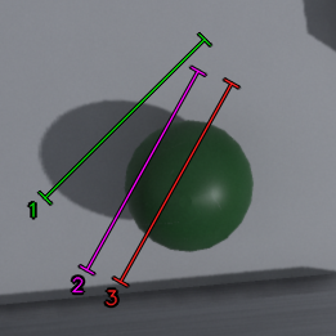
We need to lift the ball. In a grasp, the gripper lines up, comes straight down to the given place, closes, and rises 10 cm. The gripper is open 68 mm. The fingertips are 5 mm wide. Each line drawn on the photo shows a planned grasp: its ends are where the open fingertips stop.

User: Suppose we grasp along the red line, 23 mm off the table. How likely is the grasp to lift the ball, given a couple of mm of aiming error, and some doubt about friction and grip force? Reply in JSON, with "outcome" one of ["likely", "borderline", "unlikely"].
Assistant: {"outcome": "likely"}
